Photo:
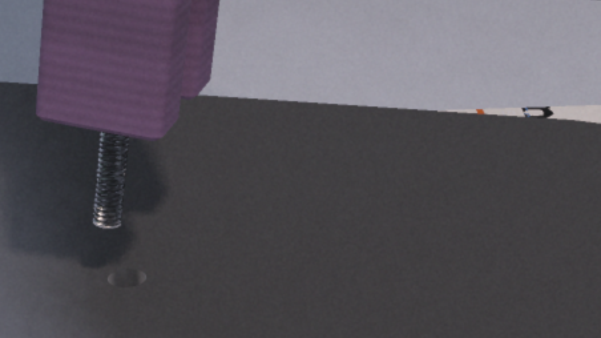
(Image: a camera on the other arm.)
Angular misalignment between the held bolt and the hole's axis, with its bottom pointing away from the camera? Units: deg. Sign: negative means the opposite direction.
-2

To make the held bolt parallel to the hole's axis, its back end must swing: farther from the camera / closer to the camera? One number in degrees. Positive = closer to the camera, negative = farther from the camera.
2

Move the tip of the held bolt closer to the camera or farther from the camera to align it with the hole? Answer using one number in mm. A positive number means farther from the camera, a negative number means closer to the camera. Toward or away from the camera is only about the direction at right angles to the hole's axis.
1.7

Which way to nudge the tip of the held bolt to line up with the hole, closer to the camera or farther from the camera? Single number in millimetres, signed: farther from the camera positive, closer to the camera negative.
1.7

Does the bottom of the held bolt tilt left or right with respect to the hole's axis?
Left

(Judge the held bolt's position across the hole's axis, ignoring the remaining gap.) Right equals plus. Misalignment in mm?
-1.7 mm

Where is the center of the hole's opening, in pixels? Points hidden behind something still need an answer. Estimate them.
(127, 278)

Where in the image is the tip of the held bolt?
(106, 223)

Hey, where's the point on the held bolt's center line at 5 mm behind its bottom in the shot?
(110, 177)

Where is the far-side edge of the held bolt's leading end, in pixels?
(106, 217)

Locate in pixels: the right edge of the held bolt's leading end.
(121, 224)

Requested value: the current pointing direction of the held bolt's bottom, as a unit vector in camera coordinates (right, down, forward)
[-0.09, 0.91, 0.40]

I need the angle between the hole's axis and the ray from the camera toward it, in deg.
62

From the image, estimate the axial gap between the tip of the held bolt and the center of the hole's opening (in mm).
7.3

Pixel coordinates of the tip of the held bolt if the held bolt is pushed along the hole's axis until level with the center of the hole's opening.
(111, 286)

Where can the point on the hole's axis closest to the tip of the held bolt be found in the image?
(122, 214)

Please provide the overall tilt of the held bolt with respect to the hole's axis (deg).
9
